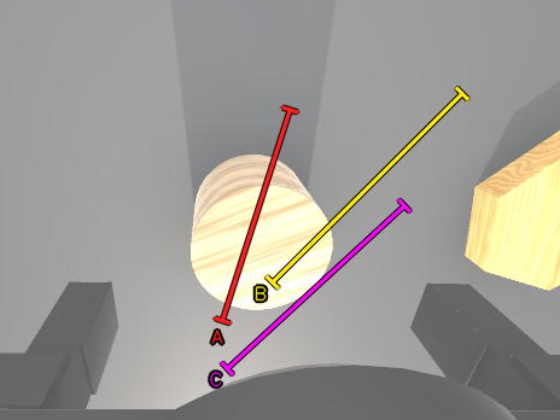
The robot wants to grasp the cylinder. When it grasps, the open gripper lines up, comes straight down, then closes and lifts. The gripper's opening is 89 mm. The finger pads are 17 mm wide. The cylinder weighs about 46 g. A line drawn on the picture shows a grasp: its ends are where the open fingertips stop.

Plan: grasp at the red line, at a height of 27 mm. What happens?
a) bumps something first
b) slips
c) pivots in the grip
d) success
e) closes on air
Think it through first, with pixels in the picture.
Open fingertips: (222, 320) and (290, 109)
Way in: clear.
The fingers overlap it by 13 mm from their tips.
Width at the pads: 48 mm
Once gripped, the pads press on it head-on.
Weight: about 46 g
Center of mass: (254, 229), 3 mm horizontally from the middle of where it's gripped
The pads can hold that.
Answer: d
